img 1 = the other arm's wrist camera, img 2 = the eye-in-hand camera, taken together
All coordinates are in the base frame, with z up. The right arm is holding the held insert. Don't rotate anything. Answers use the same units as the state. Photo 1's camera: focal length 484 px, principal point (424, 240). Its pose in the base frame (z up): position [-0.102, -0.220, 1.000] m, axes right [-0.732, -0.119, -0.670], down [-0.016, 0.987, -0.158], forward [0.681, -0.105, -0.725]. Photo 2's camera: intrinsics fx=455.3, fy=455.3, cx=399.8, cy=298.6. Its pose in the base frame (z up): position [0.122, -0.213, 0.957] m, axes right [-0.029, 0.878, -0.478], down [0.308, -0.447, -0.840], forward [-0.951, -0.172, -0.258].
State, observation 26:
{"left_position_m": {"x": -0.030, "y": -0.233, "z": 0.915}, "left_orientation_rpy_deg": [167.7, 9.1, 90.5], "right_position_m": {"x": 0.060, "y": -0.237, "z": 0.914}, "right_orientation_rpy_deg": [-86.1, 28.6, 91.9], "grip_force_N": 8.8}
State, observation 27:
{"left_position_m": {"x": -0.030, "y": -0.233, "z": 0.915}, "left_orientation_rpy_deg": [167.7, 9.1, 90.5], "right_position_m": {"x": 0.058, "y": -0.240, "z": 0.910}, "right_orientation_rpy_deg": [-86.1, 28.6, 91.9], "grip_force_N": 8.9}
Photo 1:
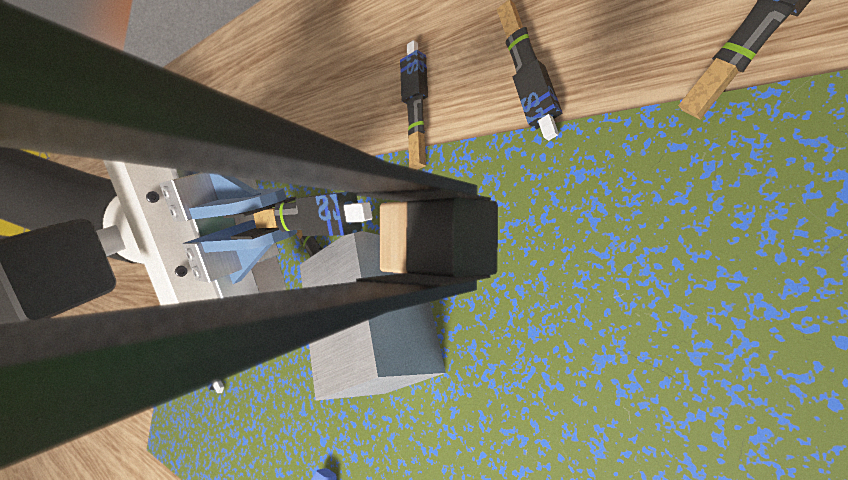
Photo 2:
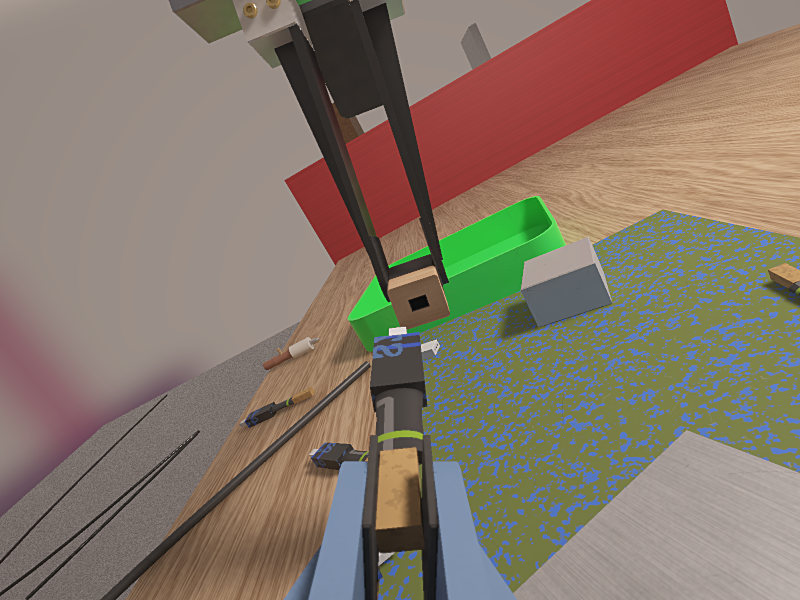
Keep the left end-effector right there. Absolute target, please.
{"x": -0.030, "y": -0.233, "z": 0.915}

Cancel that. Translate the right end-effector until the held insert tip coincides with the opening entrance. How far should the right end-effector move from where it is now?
{"x": -0.016, "y": 0.007, "z": 0.000}
